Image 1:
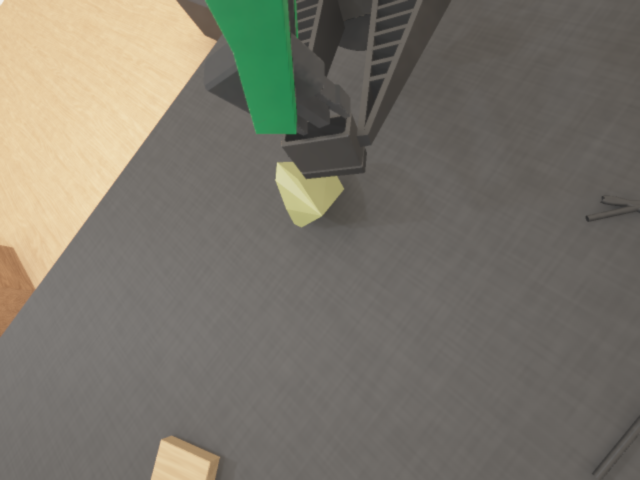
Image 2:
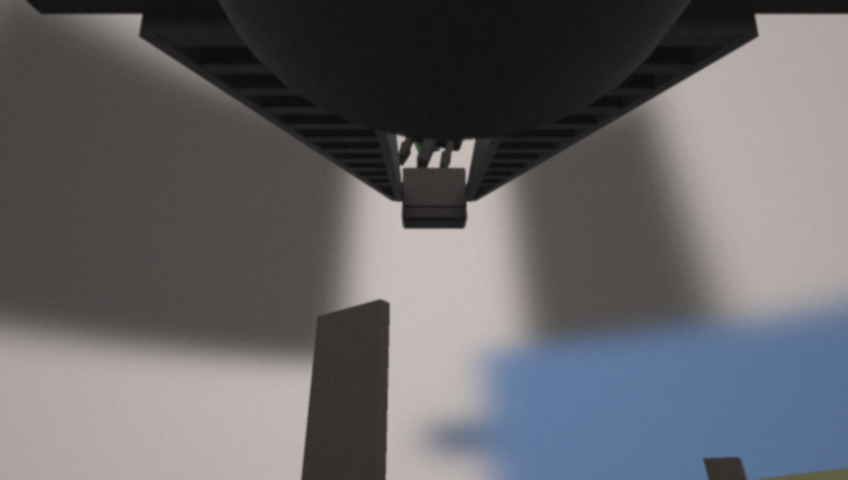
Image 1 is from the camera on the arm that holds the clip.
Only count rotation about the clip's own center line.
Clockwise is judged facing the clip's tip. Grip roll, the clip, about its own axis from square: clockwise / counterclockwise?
counterclockwise
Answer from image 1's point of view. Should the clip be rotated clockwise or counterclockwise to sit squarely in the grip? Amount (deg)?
10 degrees counterclockwise
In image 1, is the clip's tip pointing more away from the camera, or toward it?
away
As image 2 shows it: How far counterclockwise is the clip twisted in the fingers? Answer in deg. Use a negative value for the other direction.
10
